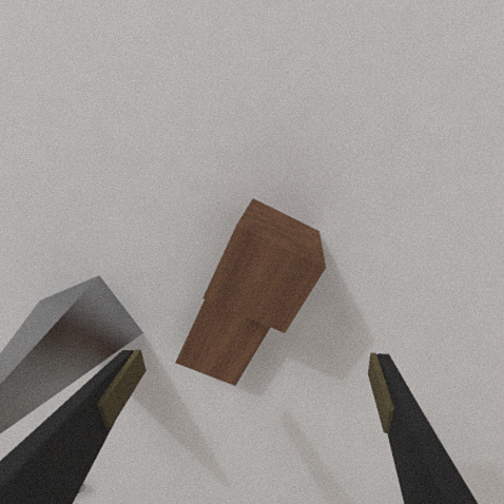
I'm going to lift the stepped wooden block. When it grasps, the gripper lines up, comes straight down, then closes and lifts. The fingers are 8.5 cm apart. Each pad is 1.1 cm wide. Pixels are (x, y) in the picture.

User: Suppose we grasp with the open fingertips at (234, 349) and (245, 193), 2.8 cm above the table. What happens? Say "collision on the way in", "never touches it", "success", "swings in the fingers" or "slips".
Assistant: success
